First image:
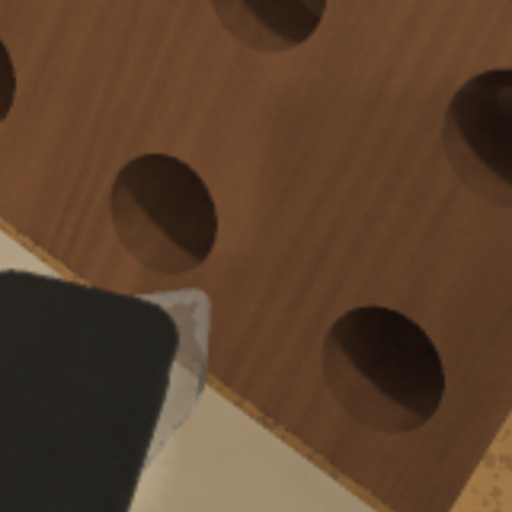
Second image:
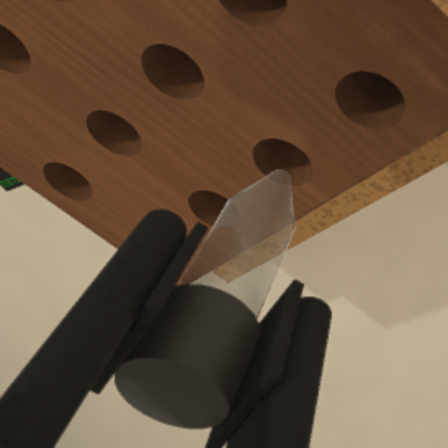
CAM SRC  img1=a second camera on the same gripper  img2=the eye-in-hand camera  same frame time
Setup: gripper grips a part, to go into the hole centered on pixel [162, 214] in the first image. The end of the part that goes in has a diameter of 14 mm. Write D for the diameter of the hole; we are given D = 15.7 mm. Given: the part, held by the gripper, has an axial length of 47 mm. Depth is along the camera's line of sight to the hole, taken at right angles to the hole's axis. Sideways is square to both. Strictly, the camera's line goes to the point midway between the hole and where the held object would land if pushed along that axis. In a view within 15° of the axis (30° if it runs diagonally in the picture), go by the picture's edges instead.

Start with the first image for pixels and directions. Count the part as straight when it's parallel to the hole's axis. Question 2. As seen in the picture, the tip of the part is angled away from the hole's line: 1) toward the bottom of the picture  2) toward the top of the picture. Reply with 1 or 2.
2
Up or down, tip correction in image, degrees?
Down 7°
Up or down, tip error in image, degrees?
Up 7°
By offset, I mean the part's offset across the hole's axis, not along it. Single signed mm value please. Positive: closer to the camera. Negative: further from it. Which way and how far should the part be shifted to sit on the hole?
-9
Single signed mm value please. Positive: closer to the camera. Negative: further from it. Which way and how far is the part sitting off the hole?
9
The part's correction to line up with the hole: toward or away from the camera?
Away
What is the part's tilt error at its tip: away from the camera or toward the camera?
The tip is off by 3° away from the camera.
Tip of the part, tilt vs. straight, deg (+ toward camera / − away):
-3°
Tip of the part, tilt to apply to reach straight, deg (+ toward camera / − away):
3°
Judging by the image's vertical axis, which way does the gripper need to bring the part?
Up
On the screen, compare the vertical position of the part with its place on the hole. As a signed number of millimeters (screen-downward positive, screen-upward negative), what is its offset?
+11 mm
